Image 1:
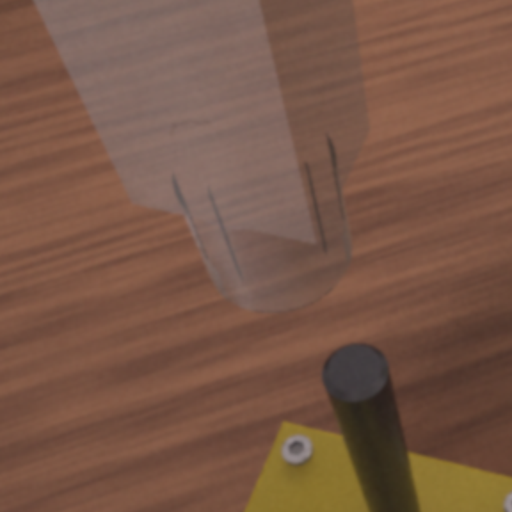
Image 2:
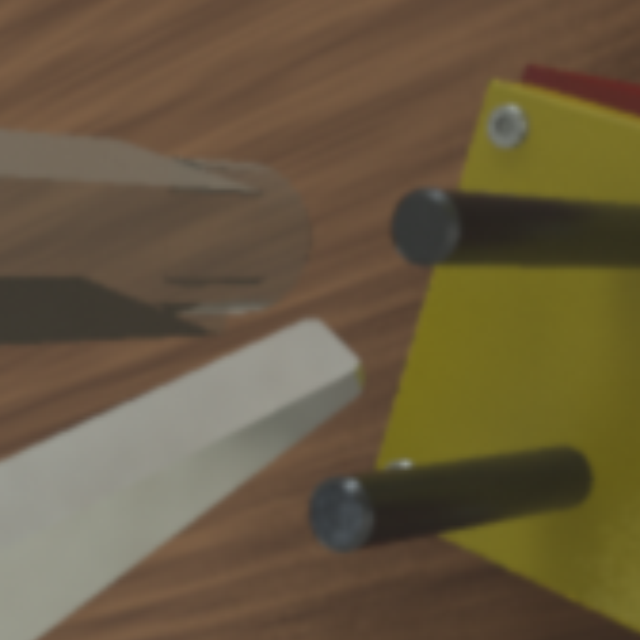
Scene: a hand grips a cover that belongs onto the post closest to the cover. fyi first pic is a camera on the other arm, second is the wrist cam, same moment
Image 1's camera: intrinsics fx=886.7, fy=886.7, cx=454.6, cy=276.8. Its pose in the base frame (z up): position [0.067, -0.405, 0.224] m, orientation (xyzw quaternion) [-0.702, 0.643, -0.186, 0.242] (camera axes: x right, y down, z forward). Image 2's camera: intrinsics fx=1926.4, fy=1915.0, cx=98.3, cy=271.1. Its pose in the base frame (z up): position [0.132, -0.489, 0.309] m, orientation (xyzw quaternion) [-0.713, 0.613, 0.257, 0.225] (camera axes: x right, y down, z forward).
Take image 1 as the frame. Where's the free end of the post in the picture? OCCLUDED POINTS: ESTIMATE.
x=354, y=368
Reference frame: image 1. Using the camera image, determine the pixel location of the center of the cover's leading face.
x=281, y=254
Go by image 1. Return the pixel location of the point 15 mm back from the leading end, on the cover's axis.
x=251, y=153
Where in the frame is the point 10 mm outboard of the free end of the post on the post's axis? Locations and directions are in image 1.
x=342, y=326
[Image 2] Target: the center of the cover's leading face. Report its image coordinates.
x=248, y=237
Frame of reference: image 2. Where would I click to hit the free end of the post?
x=420, y=226
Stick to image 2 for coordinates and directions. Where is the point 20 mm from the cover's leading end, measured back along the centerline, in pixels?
x=126, y=234
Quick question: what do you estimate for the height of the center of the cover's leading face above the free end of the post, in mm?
26.9
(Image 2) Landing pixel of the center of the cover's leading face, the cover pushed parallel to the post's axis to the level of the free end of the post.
x=391, y=242
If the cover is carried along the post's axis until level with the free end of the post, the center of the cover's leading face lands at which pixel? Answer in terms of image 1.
x=325, y=381
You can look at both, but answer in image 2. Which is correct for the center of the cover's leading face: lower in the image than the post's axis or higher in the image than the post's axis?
Lower
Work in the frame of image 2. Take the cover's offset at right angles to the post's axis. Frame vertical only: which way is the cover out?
Toward the bottom
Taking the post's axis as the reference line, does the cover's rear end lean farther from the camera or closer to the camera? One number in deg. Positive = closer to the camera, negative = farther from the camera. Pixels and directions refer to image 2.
2
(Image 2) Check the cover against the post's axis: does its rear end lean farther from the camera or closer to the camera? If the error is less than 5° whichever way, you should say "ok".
ok
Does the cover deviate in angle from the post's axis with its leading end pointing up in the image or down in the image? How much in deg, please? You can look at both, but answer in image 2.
0°
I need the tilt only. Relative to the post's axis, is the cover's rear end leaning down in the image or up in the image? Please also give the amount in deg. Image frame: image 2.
0°
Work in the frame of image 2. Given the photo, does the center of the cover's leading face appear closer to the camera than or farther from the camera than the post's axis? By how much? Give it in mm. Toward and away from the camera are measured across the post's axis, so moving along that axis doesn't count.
3.6 mm farther
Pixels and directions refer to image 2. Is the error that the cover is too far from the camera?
Yes
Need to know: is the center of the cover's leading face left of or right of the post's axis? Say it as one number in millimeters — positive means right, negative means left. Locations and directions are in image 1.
-4.0
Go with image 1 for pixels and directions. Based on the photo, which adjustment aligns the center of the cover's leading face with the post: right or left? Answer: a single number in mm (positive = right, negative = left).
4.0
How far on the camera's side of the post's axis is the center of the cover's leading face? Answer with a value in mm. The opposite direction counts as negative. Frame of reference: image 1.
0.5
